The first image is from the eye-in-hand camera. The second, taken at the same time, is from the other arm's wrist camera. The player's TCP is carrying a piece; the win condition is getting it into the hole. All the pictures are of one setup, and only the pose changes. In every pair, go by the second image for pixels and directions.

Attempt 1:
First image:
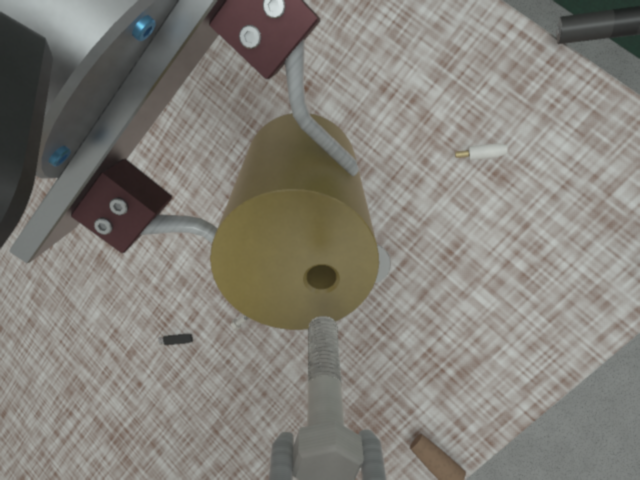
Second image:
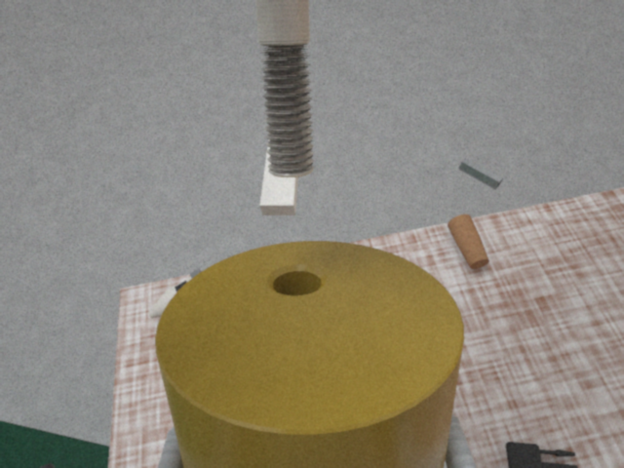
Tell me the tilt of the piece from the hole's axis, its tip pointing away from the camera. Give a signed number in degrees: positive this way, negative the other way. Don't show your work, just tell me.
0
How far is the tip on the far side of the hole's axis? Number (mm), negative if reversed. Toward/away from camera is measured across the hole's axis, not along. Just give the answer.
0.0
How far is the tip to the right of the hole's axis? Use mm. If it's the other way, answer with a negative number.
0.0
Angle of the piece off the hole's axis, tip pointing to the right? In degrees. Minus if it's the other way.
0
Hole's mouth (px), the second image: x=296, y=279

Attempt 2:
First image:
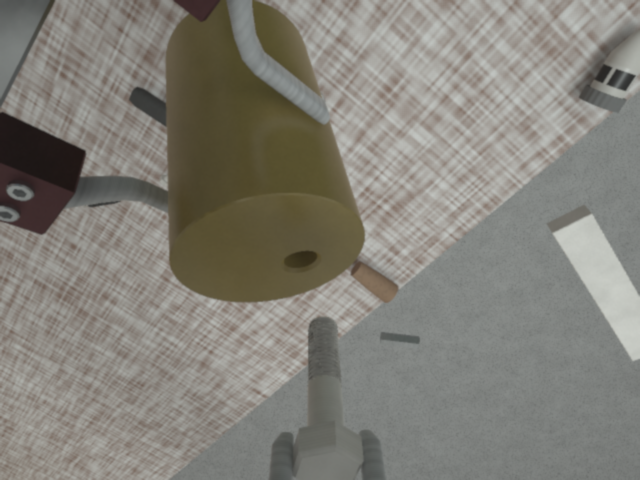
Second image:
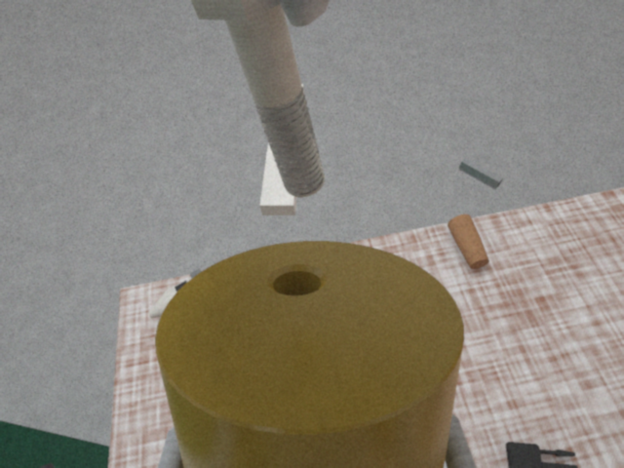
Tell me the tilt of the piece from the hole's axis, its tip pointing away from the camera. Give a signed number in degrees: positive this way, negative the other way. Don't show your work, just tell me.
26
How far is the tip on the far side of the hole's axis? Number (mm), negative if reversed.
4.4
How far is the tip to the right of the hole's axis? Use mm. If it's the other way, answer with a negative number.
1.8
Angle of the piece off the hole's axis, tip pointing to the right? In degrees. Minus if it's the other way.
11
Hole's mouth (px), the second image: x=296, y=279

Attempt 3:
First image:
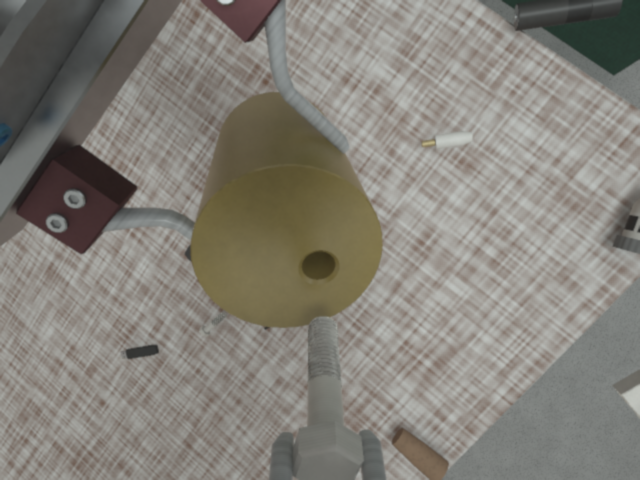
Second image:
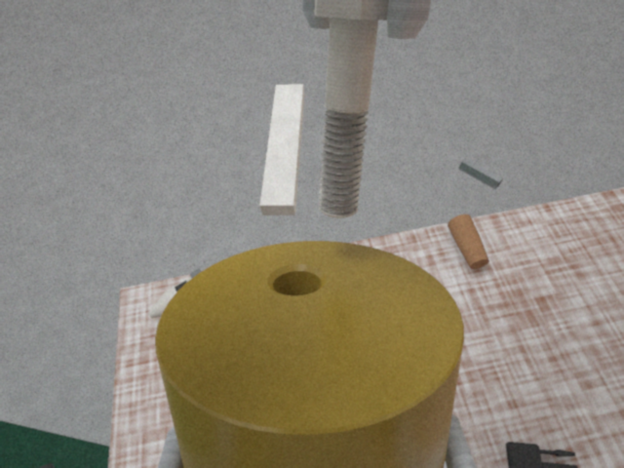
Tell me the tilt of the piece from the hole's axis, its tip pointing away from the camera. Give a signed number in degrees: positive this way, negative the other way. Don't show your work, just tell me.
4
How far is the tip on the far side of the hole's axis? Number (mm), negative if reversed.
5.9
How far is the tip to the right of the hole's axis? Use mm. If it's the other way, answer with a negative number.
6.3
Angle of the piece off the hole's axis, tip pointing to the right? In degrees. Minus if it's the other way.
-4
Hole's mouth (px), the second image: x=296, y=279

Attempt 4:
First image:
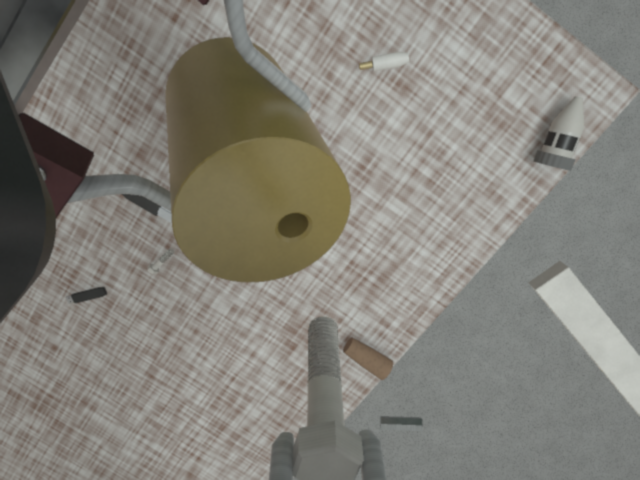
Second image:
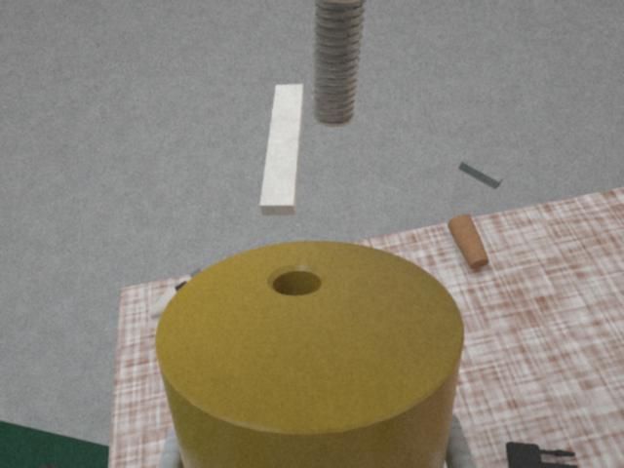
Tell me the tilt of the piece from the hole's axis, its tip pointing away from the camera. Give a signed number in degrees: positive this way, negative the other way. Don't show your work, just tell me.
19
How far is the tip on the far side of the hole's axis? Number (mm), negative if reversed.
6.4
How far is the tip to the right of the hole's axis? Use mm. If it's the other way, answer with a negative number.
5.6
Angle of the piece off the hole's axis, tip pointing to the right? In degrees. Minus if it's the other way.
-3
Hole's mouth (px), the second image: x=296, y=279
